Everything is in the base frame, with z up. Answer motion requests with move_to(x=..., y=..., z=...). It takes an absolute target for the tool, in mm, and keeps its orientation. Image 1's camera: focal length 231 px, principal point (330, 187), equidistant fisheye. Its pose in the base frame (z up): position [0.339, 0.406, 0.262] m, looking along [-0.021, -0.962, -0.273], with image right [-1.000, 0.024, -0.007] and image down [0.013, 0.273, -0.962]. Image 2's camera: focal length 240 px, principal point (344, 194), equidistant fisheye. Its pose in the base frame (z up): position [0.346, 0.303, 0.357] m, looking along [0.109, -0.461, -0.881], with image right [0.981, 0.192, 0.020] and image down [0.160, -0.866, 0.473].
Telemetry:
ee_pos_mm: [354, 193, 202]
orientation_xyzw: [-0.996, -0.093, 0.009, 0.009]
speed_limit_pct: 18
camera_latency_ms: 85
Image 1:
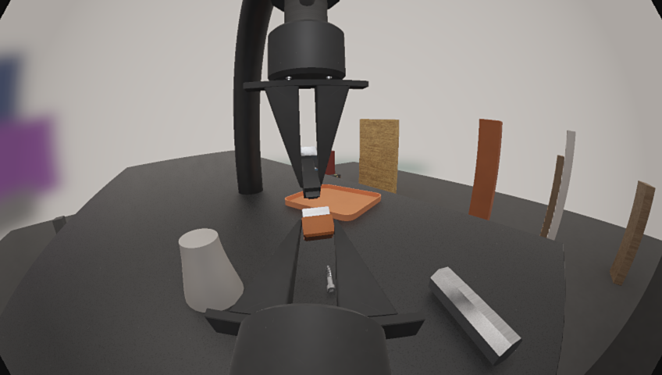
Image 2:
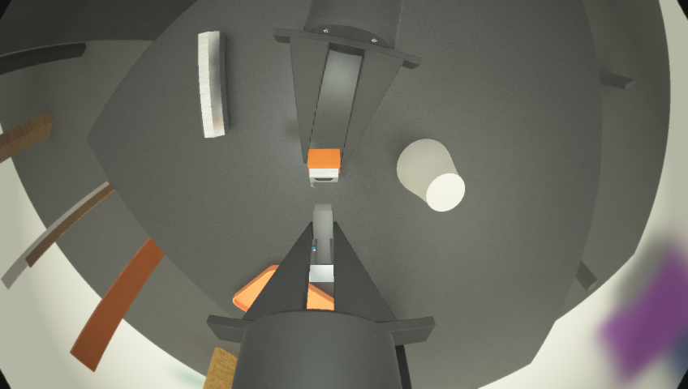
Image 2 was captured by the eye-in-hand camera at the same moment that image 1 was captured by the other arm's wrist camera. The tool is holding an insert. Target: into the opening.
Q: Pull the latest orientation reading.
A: [-0.996, -0.093, 0.009, 0.009]
